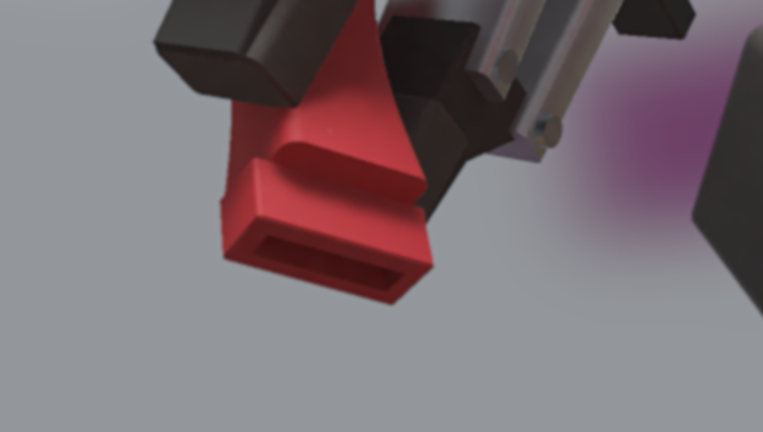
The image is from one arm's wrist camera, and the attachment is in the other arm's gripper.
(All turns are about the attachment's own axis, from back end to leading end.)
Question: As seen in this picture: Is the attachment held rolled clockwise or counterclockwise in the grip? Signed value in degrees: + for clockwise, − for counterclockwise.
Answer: -31
